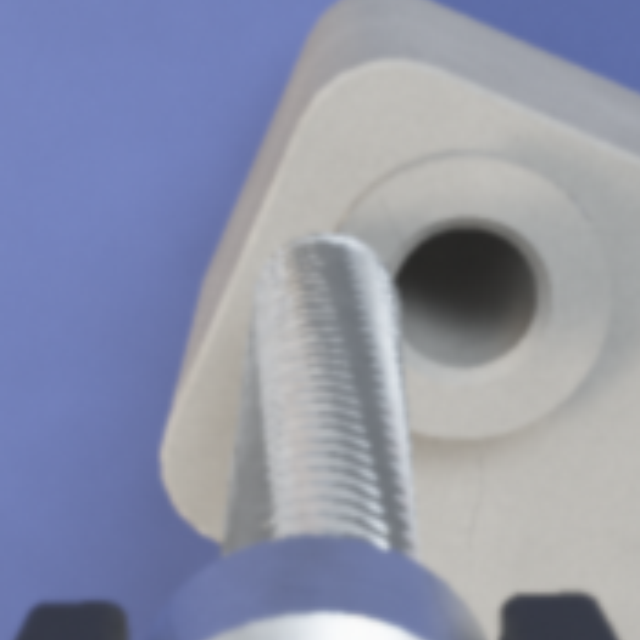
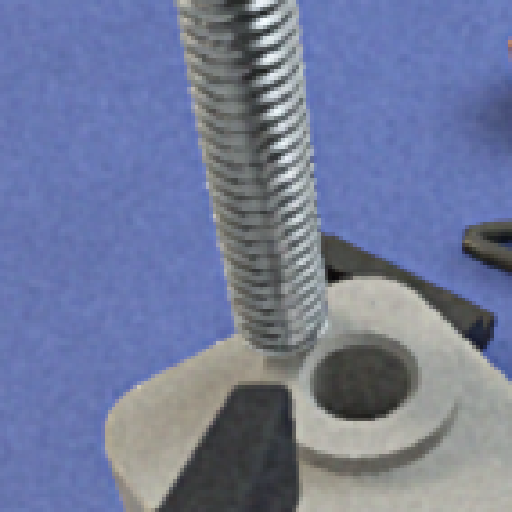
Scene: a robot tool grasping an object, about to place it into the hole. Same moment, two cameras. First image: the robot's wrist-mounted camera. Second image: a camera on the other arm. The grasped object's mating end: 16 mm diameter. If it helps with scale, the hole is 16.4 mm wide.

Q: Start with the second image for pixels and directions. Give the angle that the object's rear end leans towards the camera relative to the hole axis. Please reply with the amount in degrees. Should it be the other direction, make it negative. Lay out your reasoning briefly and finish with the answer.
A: Tip at (282, 323)
50 mm back along its center line: (246, 74)
If it were straight, that would be at (256, 66)
The difference has a component of 7.8 px closer to the camera
At about 4.19 px/mm, that's 7.8 / 4.19 = 1.9 mm
Its rear end leans asin(1.9 / 50) = 2° that way, so its tip points farther from the camera
Answer: 2

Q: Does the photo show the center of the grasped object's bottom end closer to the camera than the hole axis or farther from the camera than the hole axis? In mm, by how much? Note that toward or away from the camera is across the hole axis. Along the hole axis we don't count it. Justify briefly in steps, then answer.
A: The second image: tip at (282, 323), hole at (360, 376)
The first image: tip at (325, 300), hole at (465, 302)
Let g be the gap along the axis, d the offset away from the second image's camera, and s the offset to the right in the second image
s ≈ -11.7 mm
In the second image it looks 9.2 mm out along the axis: 0.66 g + 0.75 d + 0.03 s = 9.2
In the first image it looks -3.6 mm out along the axis: 0.27 g - 0.89 d - 0.37 s = -3.6
Solving: g = 3.2 mm, d = 9.9 mm
Answer: 9.9 mm farther
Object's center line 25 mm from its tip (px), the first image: (323, 380)
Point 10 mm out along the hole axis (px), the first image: (470, 327)
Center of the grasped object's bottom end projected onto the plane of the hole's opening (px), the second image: (284, 336)
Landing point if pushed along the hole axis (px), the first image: (325, 292)

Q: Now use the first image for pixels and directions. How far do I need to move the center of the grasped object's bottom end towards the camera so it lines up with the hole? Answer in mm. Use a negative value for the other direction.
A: -2.7
